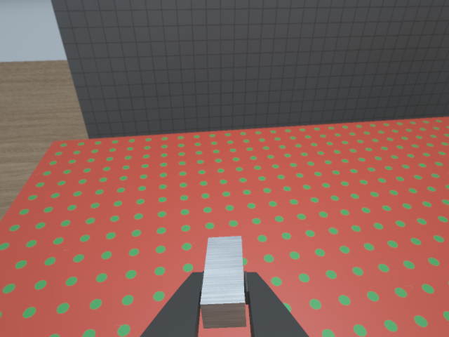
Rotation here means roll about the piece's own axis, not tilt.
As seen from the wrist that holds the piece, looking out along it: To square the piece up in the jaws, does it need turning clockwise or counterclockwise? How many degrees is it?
Clockwise, 5 deg
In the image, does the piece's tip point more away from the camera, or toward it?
Away
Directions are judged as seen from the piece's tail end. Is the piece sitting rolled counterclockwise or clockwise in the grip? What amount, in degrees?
Counterclockwise, 5 deg
